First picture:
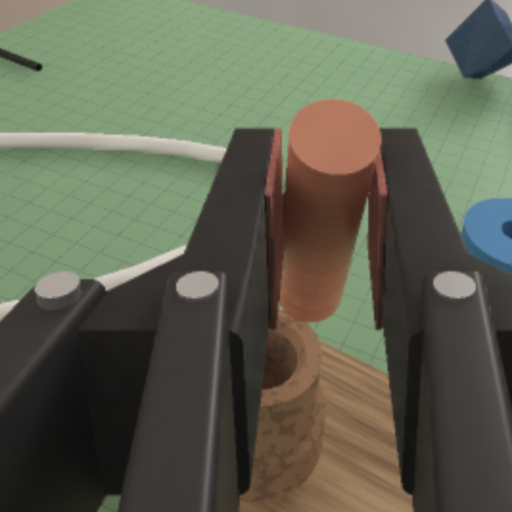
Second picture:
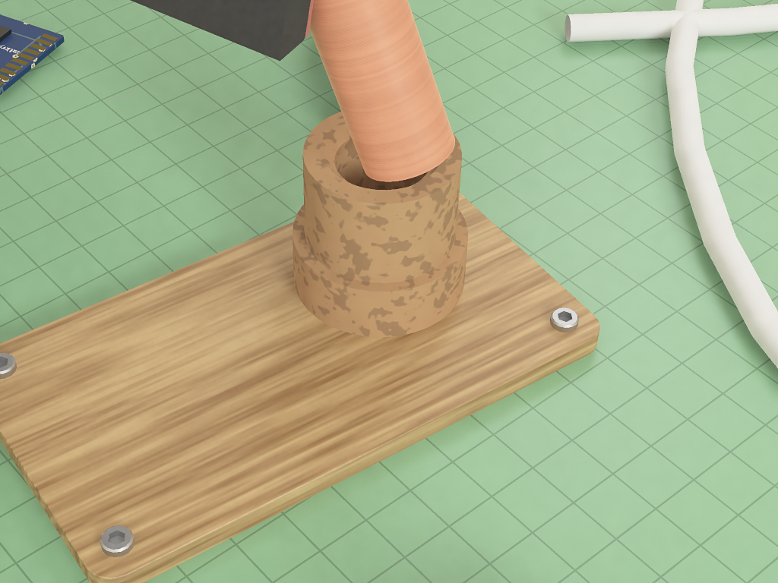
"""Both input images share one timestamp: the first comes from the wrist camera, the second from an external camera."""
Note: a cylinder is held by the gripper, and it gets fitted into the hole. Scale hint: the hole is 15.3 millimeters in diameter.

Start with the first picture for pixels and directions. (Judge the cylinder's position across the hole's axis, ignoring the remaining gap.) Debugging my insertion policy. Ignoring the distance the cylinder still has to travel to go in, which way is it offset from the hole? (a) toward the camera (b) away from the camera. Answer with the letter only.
b
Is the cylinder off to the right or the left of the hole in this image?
The right
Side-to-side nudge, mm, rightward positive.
-9.3 mm
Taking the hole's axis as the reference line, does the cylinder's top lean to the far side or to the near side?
Near side
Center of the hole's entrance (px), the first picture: (261, 353)
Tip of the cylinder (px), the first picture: (309, 289)
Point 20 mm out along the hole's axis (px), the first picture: (264, 280)
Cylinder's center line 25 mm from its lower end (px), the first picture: (319, 232)
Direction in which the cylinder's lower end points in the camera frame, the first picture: [-0.09, 0.65, 0.76]
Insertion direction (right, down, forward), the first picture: [-0.07, 0.88, 0.47]
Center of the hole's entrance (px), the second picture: (382, 152)
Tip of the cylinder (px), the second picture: (409, 154)
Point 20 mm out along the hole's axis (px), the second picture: (385, 46)
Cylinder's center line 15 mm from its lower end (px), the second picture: (377, 66)
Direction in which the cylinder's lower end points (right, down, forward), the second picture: [0.31, 0.78, 0.54]
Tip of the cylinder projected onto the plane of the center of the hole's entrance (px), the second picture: (407, 203)
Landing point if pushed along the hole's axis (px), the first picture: (307, 322)
